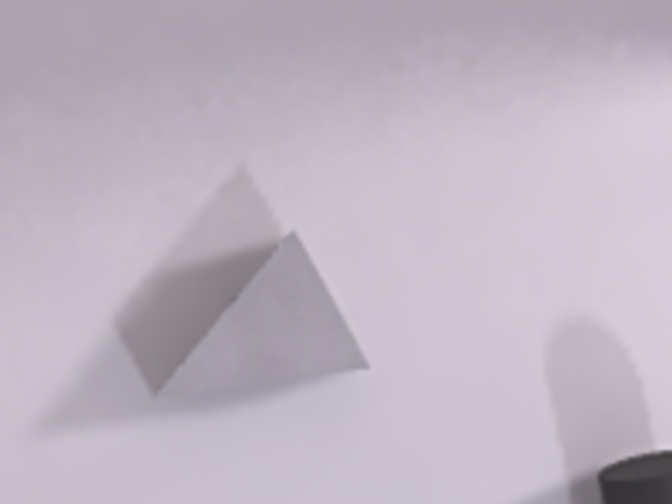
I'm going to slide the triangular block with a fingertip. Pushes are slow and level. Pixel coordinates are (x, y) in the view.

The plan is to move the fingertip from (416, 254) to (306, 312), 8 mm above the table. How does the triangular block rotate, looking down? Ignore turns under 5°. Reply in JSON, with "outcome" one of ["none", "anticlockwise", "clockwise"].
{"outcome": "none"}
